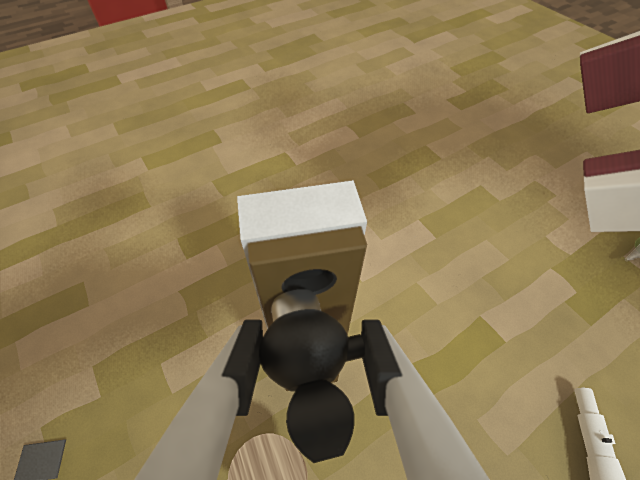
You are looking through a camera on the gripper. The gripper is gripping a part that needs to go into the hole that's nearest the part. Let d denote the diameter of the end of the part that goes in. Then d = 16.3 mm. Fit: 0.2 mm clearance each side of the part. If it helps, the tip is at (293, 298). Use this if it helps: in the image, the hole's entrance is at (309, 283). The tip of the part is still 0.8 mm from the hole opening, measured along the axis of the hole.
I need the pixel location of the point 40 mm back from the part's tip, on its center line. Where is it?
(320, 425)
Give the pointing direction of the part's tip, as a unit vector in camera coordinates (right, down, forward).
[-0.22, -0.84, 0.49]
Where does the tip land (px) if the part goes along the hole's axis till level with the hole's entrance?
(293, 296)
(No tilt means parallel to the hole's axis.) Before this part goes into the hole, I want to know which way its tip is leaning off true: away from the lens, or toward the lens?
Toward the lens
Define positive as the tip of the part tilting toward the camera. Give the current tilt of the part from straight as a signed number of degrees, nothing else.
4.5
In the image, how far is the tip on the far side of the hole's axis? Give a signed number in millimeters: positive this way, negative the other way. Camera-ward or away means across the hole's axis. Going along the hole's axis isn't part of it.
6.8
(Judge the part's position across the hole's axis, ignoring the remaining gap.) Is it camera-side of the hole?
No.
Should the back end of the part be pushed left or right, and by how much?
Left, 2.4°
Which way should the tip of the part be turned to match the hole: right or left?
Right
